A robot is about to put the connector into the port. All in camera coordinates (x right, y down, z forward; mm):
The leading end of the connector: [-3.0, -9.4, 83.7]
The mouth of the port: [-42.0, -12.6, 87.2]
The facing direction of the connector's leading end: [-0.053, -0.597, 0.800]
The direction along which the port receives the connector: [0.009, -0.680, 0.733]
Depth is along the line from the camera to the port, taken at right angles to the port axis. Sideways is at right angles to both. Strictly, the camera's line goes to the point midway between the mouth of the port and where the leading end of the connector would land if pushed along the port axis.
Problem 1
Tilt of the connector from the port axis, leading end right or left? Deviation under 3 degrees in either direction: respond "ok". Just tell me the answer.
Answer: ok
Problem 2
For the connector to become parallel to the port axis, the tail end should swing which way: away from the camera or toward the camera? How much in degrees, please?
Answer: away, 7 degrees
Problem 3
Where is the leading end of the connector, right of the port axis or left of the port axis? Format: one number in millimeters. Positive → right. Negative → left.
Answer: 35.5
